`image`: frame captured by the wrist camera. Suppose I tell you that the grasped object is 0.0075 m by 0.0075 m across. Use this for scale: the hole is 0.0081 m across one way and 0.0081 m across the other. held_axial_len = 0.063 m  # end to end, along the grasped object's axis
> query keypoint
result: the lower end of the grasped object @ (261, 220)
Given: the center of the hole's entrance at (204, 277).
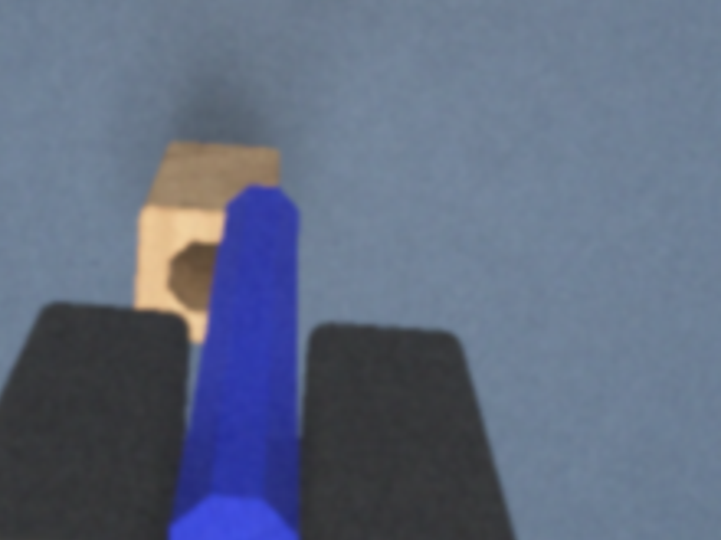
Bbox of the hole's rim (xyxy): [167, 241, 242, 314]
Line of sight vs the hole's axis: 19°
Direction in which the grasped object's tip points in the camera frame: [0.04, -0.19, 0.98]
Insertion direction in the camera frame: [0.04, -0.15, 0.99]
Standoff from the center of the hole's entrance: 8.8 mm
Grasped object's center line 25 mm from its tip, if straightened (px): (253, 304)
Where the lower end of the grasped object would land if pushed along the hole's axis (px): (263, 198)
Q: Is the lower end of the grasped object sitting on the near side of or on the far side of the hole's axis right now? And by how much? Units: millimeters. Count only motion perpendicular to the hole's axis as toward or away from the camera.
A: 9.9 mm to the near side
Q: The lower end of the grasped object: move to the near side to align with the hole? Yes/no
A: No
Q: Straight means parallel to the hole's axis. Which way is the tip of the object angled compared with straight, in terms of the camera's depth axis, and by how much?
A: Toward the camera, 2°
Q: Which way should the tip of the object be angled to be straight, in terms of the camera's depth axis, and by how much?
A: Away from the camera, 2°
